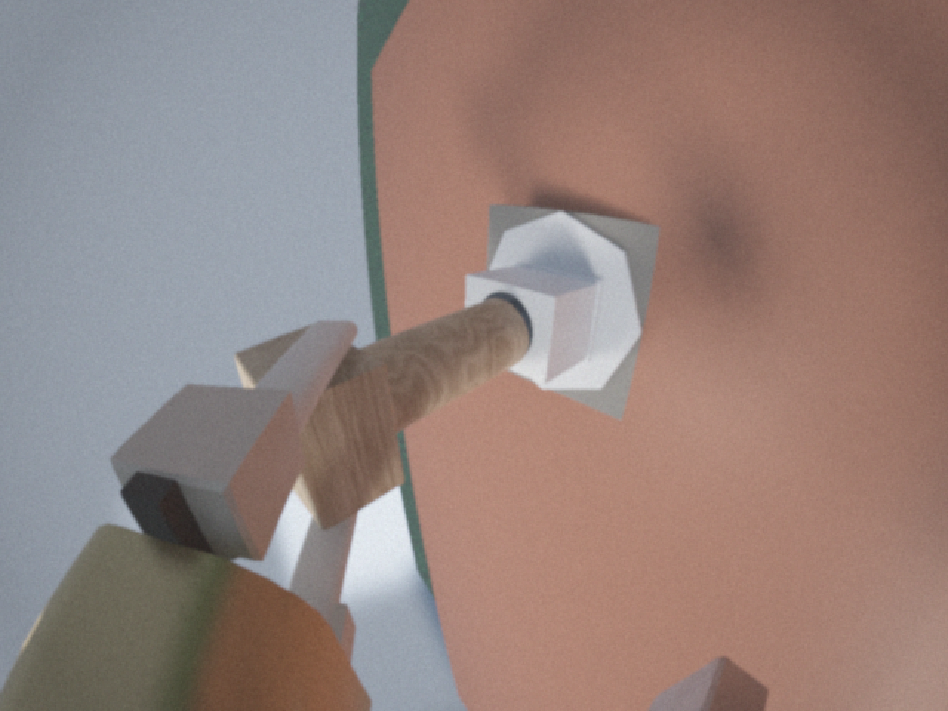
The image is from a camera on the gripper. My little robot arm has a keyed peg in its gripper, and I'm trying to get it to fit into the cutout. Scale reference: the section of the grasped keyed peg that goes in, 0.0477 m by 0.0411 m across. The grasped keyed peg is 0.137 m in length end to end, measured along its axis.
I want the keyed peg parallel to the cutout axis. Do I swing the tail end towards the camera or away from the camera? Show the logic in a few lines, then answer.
If it were straight, the keyed peg would be seen about 43° from end-on
It's seen about 45° from end-on
Its tail end leans 45 - 43 = 2° away from the camera, so its leading end points towards the camera
So: Towards
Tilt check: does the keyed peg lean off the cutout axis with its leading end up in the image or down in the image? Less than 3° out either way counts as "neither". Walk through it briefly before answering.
Leading end at (501,332)
50 mm back along its center line: (436,362)
If it were straight, that would be at (436,356)
The difference has a component of 6.2 px down in the image
At about 2.03 px/mm, that's 6.2 / 2.03 = 3.1 mm
Its tail end leans asin(3.1 / 50) = 4° that way, so its leading end points up in the image
So: Up
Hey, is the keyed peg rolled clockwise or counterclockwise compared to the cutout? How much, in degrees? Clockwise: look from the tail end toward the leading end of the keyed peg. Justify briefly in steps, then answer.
Across its leading end, its midline runs from (500,361) to (501,300)
Matched to the cutout, that would run from (500,361) to (501,300)
So it's rolled about 0°
So: 0°
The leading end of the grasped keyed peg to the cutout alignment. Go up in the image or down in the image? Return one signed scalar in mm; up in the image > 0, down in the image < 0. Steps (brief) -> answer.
Leading end at (501,332), cutout at (503,326)
Gap along the axis ≈ 3.5 mm
Pushed straight in, it lands at (505,330)
Its miss has a component of 4.3 px down in the image
Scale that way ≈ 1.71 px/mm
Offset = 4.3 / 1.71 = 2.5 mm
So: +2.5
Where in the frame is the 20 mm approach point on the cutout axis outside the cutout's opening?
(480,334)
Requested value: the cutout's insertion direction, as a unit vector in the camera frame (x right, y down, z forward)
[0.70, -0.29, 0.65]
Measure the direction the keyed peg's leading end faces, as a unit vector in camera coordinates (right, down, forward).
[0.70, -0.35, 0.62]
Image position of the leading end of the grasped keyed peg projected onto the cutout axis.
(499,328)
